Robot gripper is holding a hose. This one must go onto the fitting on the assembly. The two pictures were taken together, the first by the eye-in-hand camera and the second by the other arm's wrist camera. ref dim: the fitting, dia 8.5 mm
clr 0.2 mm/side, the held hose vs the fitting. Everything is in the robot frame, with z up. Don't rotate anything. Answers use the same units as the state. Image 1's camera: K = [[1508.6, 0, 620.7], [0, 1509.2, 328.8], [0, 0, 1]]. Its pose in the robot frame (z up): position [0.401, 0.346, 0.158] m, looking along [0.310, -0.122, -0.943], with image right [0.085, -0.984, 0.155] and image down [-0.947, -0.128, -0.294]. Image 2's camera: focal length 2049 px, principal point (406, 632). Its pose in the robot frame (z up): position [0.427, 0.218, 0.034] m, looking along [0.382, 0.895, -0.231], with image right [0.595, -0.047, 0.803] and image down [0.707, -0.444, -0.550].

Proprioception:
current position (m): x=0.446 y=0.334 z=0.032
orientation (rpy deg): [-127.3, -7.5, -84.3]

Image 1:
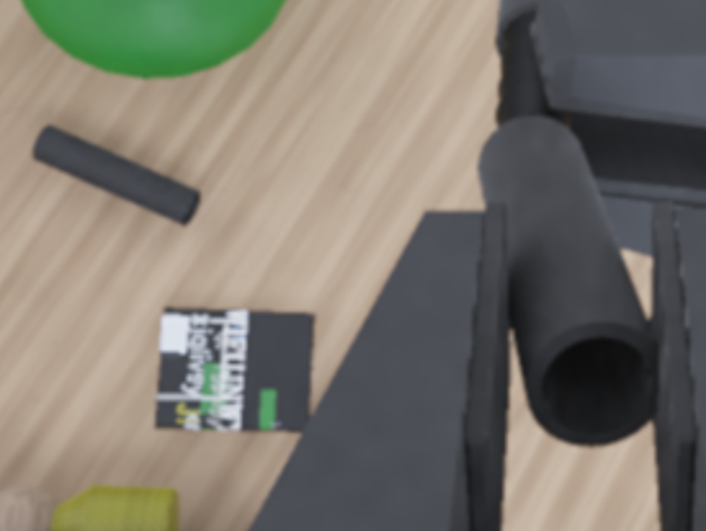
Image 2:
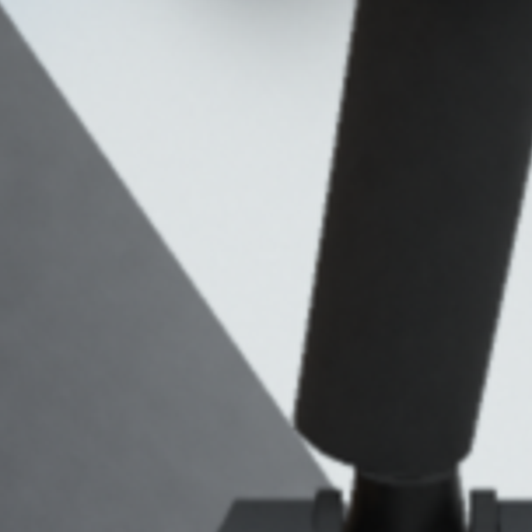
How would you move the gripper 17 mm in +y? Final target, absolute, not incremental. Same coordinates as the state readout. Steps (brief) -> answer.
Now at x=0.446 y=0.334 z=0.032
Move by x=0.000 y=0.017 z=0.000
x: 0.446 + 0.000 = 0.446
y: 0.334 + 0.017 = 0.351
z: 0.032 + 0.000 = 0.032
Final answer: x=0.446 y=0.351 z=0.032

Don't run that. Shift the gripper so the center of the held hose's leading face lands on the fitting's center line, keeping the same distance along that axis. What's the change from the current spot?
x=0.001 y=0.000 z=0.001
